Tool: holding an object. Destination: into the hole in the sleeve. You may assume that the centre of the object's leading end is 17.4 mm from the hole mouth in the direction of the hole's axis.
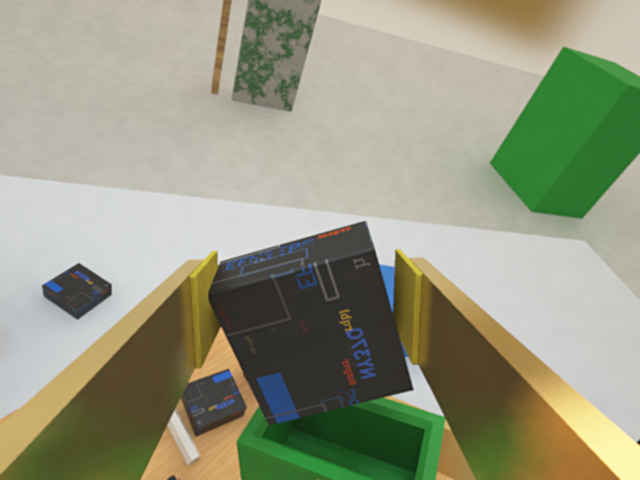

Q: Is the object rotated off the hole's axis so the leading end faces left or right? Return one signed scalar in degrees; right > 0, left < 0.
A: +17
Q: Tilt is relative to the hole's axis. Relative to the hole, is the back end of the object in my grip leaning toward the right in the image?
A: No
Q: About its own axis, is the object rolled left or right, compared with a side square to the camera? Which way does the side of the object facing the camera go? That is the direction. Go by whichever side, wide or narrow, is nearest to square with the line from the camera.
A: Left
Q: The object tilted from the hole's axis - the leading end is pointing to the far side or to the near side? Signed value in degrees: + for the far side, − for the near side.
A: -1
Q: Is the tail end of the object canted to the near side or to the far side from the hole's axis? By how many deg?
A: Far side, 1°
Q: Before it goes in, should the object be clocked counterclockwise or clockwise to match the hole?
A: clockwise
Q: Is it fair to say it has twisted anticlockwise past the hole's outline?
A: Yes
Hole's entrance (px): (344, 428)
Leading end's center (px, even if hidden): (338, 386)
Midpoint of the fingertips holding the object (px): (307, 288)
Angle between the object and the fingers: 78°
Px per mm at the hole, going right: 3.1
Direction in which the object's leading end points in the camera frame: [0.29, 0.87, 0.39]
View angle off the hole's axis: 38°
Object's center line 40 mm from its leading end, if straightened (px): (343, 276)
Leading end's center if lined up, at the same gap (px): (346, 389)
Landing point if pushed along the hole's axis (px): (337, 425)
